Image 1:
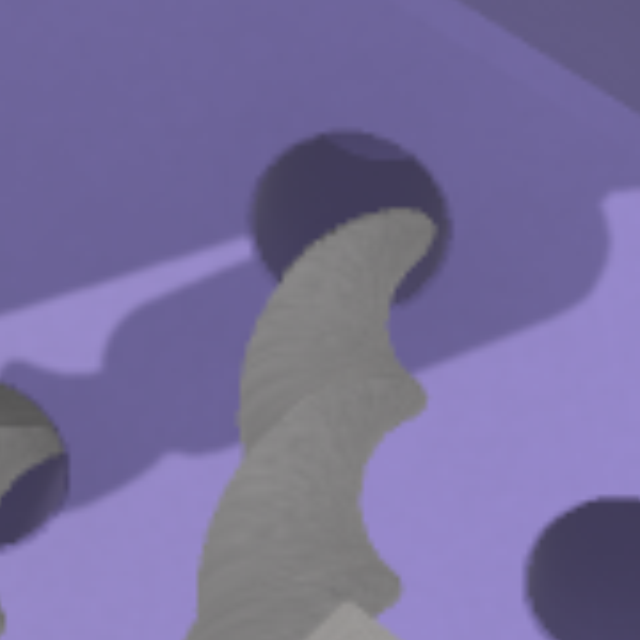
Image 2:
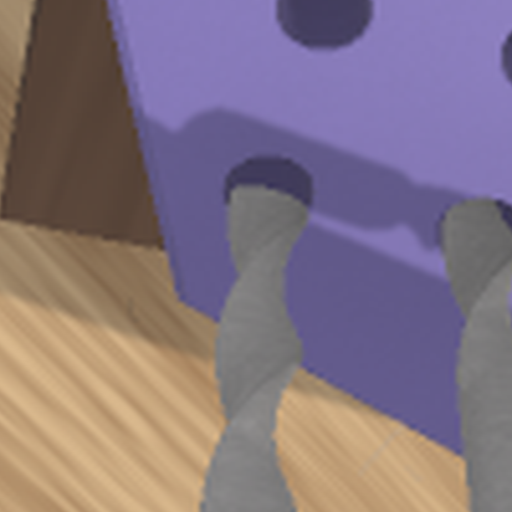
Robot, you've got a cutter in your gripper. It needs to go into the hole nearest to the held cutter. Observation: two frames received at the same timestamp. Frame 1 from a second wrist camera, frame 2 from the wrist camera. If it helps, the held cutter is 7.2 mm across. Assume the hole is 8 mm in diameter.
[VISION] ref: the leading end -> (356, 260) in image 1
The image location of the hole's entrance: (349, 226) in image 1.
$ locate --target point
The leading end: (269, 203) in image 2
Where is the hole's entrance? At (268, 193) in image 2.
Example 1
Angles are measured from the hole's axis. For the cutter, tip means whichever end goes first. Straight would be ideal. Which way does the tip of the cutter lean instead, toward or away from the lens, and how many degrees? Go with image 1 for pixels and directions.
Away from the lens, 2°
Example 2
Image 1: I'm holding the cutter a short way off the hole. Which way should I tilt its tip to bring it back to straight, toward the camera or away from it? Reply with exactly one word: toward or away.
toward
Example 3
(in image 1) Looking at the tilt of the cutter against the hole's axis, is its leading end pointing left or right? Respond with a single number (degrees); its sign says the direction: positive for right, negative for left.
-1
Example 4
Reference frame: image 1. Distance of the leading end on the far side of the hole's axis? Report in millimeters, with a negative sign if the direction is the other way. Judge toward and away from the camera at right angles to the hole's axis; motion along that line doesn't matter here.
0.4
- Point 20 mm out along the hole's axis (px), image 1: (303, 422)
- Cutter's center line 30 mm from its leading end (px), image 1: (305, 553)
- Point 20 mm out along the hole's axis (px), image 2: (268, 341)
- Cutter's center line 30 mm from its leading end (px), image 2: (253, 440)
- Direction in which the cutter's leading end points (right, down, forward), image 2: [0.05, -0.57, 0.82]
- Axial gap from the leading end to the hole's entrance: 2.4 mm
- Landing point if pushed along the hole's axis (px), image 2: (269, 187)
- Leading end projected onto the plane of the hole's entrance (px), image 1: (361, 238)
